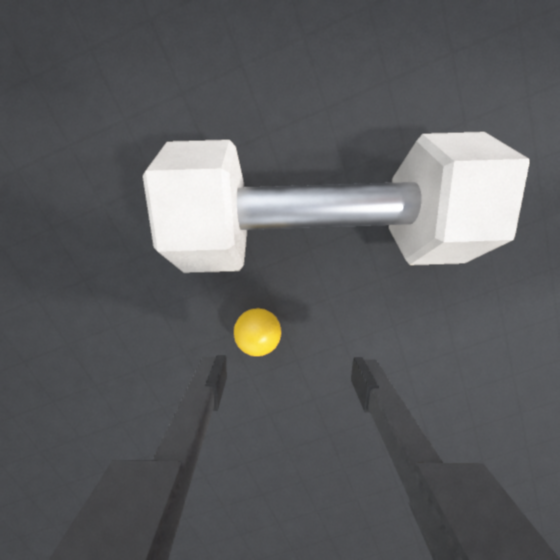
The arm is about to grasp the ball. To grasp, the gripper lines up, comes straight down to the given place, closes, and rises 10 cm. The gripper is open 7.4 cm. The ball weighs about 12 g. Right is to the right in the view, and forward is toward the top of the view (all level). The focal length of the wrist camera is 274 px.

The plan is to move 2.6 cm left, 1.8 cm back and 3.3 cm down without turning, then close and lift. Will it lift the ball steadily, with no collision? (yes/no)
no

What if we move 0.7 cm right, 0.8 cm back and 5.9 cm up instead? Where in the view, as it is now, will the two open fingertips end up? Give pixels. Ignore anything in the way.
(220, 471) and (408, 472)

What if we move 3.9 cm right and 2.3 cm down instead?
(291, 346) and (399, 348)

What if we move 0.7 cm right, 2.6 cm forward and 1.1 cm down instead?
(239, 318) and (361, 320)

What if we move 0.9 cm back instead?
(227, 380) and (350, 382)
